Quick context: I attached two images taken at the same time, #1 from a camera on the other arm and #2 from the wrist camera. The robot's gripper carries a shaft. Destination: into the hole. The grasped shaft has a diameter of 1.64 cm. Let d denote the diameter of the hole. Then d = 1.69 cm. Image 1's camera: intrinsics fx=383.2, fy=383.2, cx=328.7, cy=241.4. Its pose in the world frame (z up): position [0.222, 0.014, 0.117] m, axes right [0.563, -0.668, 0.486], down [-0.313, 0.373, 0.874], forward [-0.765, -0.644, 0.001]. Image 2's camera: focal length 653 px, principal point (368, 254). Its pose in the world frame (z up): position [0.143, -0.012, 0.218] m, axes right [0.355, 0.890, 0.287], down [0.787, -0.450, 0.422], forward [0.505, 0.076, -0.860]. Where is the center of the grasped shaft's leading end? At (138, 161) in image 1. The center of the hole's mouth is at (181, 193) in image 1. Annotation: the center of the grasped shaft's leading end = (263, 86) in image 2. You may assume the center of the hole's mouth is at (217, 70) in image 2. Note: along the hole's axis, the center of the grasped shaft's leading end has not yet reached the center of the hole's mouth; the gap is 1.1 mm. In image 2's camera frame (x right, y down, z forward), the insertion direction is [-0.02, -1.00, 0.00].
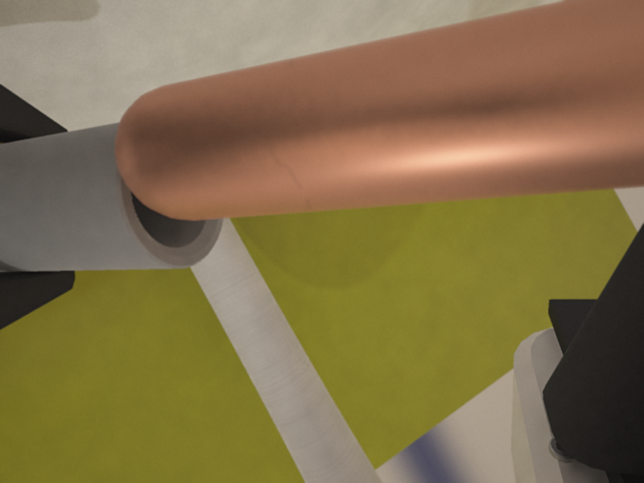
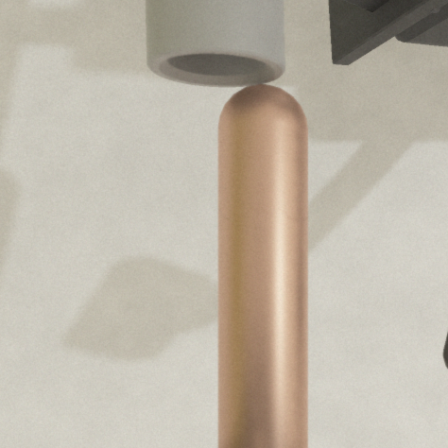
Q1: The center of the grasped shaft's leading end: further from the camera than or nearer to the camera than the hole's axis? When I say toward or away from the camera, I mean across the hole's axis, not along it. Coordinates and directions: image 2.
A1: further

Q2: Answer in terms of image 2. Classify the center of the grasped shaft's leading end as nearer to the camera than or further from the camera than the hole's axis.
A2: further
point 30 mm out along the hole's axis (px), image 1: (371, 174)
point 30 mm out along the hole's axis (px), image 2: (221, 243)
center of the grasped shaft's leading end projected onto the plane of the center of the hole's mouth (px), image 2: (263, 80)

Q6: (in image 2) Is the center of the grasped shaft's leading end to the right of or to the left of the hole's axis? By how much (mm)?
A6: 8 mm right

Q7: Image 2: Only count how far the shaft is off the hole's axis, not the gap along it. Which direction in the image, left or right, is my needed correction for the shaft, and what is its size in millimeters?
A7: Left, 8 mm
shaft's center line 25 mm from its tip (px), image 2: (263, 222)
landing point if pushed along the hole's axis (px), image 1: (132, 162)

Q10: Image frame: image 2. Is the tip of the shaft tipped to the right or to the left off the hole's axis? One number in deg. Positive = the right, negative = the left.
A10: +1

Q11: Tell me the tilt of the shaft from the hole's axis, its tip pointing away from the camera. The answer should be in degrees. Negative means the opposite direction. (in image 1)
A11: -1

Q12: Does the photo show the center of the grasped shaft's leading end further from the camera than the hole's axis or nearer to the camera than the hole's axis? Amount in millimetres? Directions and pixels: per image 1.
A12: 8 mm nearer

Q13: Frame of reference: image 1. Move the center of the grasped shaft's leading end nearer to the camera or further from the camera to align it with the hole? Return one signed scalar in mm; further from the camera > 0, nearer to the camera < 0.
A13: +8
